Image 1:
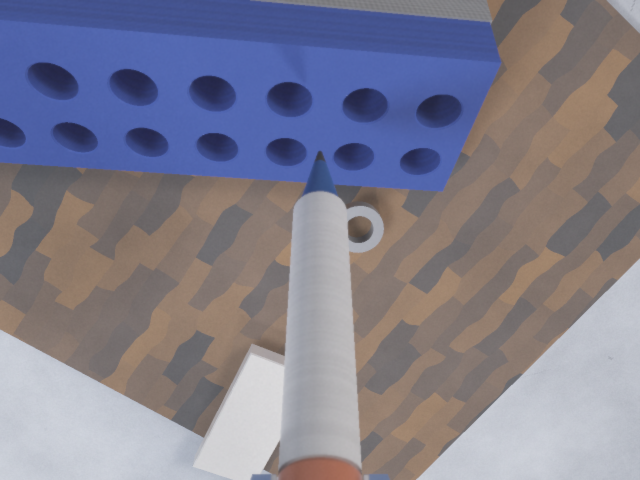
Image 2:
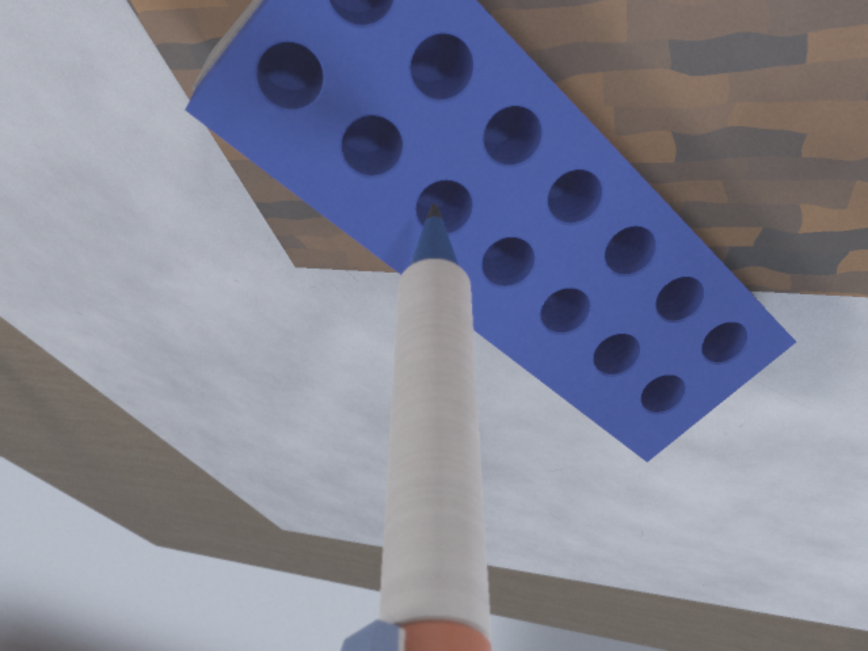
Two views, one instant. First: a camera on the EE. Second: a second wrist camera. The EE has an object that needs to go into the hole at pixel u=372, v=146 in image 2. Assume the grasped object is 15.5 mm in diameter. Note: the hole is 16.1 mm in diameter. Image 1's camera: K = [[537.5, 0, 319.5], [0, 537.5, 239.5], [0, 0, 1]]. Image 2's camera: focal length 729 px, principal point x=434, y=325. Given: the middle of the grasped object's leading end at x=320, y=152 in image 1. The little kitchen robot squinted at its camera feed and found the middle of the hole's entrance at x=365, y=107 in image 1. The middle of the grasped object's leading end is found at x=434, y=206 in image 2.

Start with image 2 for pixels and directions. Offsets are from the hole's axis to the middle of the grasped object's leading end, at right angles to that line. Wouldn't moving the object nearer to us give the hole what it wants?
Yes
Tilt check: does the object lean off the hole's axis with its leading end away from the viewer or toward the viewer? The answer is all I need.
Toward
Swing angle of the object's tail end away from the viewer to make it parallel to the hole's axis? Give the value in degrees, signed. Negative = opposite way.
-8
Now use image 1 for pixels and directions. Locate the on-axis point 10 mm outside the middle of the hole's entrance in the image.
x=366, y=127
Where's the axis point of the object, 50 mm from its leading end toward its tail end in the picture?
x=320, y=256
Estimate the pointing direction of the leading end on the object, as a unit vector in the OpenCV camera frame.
[0.00, -0.67, 0.74]
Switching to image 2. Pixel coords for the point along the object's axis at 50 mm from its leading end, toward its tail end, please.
x=434, y=347
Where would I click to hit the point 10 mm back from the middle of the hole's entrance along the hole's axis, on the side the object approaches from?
x=375, y=159
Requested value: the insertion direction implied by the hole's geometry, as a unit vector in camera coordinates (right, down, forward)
[-0.15, -0.52, 0.84]
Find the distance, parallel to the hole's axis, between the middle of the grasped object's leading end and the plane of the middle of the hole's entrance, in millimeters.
20.8 mm
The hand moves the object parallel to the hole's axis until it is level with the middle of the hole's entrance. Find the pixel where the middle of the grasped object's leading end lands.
x=422, y=176
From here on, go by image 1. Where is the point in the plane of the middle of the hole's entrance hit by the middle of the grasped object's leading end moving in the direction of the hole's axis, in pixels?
x=320, y=109
